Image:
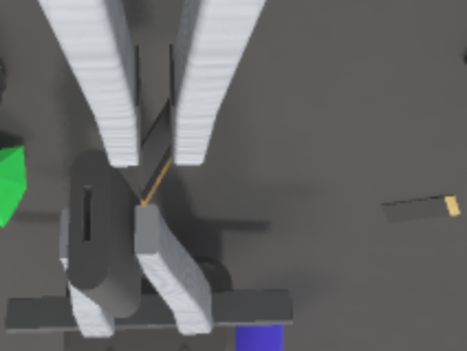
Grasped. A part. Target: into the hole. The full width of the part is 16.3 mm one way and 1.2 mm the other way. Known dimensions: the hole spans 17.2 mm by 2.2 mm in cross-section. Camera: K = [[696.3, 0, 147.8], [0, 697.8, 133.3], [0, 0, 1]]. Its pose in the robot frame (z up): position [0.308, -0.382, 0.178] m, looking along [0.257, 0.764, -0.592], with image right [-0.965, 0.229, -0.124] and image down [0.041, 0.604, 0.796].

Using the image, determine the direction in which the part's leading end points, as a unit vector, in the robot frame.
[0.22, 0.97, -0.10]
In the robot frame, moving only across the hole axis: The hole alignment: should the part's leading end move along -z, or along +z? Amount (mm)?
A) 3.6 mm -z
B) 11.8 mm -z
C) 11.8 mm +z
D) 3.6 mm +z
D
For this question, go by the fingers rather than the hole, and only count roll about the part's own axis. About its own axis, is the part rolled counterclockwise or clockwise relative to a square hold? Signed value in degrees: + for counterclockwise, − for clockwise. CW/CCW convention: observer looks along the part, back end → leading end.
-28
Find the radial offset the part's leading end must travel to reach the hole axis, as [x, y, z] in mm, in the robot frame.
[24.6, 0.7, 3.6]
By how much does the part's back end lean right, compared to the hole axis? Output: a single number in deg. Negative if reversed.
13
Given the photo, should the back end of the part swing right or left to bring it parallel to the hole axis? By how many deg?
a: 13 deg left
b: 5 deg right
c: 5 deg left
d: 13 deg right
a
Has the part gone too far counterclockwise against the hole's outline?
No
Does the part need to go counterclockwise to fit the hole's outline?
Yes
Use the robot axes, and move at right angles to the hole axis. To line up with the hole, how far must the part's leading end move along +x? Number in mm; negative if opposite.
24.6
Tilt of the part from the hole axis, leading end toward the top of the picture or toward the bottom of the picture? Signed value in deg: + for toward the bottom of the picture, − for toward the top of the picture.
4
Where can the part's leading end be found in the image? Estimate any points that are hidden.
[156, 182]
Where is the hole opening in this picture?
[86, 212]
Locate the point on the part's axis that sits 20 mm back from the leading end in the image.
[155, 146]
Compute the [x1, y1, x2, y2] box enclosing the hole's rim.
[82, 185, 91, 240]
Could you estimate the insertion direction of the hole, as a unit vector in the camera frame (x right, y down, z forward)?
[0.25, 0.44, 0.86]
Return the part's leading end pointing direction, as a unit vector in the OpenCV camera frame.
[0.02, 0.52, 0.86]
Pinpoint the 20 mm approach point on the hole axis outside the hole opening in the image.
[63, 187]
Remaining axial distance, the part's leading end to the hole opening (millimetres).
12.7 mm
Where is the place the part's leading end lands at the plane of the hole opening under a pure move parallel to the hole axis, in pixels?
[167, 199]
